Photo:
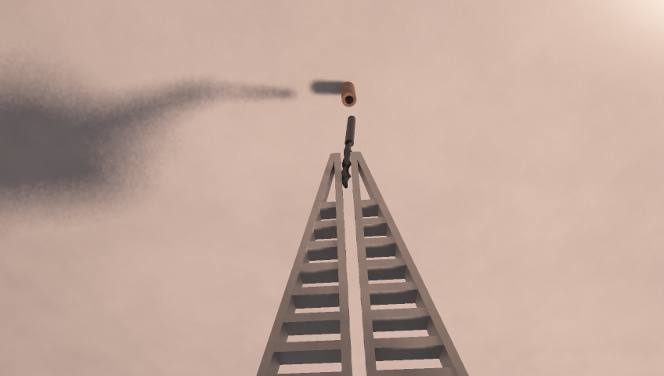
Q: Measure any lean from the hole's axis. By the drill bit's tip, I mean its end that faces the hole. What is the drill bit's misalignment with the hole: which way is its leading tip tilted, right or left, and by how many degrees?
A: Right, 5.0 degrees
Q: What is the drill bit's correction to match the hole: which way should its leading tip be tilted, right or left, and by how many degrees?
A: Left, 5.0 degrees
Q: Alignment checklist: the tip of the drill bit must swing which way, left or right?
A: left
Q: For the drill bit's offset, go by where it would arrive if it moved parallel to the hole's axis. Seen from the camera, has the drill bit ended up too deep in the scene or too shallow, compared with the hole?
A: Too deep
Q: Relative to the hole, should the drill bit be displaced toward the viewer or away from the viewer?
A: Toward the viewer
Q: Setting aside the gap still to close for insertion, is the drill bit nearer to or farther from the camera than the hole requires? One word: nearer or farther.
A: farther
